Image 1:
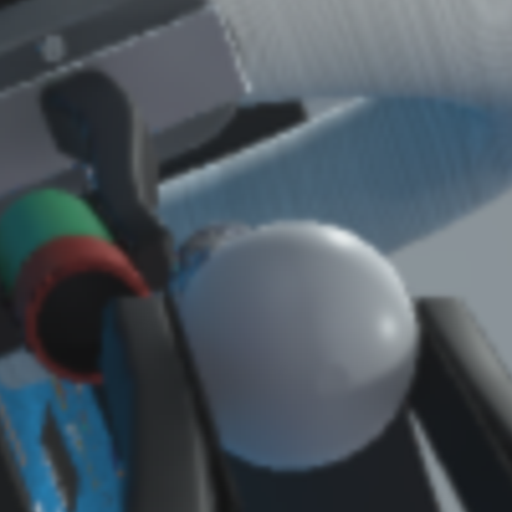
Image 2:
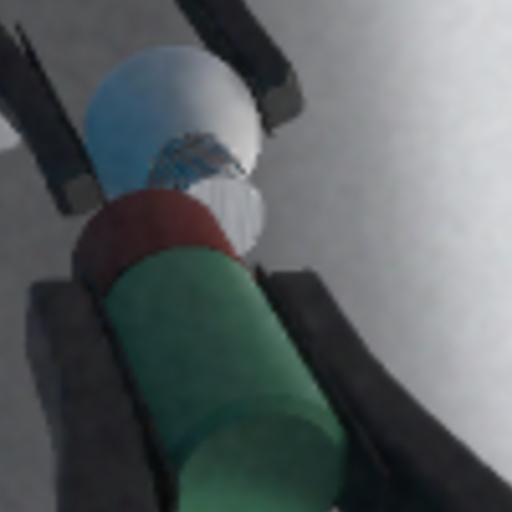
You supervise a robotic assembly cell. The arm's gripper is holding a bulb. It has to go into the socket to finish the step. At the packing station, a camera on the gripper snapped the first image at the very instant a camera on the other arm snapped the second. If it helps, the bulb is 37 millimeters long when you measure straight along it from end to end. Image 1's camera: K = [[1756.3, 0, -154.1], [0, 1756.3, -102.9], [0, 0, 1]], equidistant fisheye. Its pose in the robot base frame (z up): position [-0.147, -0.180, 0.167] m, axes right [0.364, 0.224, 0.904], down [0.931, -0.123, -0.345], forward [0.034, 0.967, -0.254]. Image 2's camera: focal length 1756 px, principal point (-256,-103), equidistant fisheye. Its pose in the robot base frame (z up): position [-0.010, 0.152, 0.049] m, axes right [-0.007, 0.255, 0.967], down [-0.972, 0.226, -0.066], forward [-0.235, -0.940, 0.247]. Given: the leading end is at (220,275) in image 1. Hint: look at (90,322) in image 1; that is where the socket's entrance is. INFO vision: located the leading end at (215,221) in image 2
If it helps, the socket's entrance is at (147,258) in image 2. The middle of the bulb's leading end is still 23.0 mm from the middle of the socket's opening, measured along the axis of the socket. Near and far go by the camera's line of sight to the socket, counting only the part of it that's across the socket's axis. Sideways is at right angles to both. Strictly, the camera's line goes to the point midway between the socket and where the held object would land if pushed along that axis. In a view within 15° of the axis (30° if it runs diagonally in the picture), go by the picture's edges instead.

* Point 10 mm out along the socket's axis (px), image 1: (103,346)
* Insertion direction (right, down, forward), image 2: [0.00, 0.24, -0.97]
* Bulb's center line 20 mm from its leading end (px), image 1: (275,327)
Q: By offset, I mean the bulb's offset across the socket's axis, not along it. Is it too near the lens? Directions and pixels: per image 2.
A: No
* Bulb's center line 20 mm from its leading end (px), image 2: (180,152)
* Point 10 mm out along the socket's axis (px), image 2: (127,217)
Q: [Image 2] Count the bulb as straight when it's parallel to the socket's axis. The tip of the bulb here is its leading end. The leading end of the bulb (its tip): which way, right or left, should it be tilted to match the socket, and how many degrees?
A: Right, 2°
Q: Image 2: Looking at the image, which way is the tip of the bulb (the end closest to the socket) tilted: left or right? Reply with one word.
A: left
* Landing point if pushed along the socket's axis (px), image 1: (177,228)
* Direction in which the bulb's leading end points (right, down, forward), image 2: [-0.03, 0.26, -0.97]
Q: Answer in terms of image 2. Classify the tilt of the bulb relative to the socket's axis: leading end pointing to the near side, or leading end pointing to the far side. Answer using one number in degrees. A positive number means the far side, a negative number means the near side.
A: 0
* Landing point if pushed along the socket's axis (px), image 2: (270,313)
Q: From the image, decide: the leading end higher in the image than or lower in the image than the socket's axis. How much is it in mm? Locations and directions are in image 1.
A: 11 mm higher
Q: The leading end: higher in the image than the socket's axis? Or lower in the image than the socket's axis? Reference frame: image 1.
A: Higher
